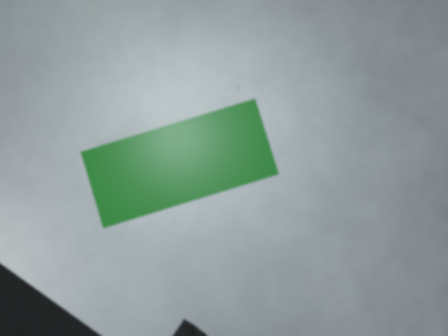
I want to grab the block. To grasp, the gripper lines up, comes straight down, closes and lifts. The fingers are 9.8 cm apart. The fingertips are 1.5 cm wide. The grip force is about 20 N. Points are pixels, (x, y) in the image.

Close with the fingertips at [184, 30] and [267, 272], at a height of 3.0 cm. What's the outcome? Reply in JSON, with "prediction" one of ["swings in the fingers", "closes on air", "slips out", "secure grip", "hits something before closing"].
{"prediction": "closes on air"}
